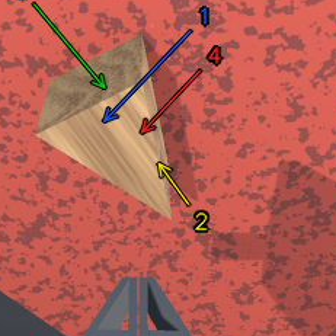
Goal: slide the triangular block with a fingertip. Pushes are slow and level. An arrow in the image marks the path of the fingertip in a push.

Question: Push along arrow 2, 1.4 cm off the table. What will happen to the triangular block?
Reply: It slides along with almost no turn.

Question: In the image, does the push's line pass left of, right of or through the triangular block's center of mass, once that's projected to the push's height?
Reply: Through it

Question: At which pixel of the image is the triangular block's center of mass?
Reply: [118, 119]

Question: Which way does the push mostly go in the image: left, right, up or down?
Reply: up

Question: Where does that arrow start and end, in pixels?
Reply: From [188, 204] to [159, 164]
